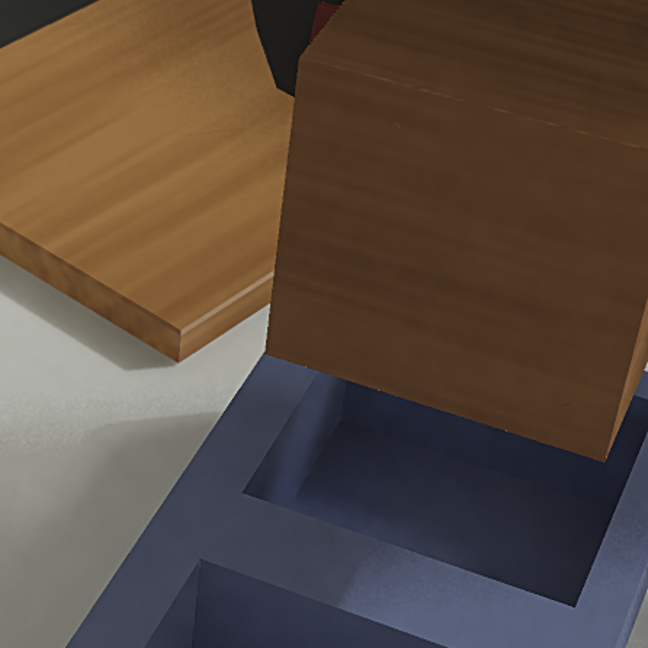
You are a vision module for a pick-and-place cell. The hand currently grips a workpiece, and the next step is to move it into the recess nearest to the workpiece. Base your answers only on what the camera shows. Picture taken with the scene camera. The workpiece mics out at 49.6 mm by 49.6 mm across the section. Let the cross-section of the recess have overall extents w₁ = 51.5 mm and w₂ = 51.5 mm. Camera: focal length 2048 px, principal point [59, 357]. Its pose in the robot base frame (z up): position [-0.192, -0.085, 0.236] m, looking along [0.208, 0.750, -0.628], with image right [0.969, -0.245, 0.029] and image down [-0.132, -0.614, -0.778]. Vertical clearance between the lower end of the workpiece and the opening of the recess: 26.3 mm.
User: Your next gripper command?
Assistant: It's lined up and straight, so slide it straight in.
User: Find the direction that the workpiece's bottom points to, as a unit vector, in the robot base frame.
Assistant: [0.00, 0.00, -1.00]
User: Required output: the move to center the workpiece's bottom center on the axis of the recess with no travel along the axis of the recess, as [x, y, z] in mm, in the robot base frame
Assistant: [0.1, -0.4, 0.0]
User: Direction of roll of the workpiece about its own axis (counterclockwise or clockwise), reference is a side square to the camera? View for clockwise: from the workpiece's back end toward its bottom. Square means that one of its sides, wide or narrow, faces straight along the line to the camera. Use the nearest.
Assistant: clockwise
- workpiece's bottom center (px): [482, 311]
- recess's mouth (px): [457, 446]
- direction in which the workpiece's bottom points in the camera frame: [-0.03, 0.78, 0.63]
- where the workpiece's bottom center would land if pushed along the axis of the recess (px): [455, 445]
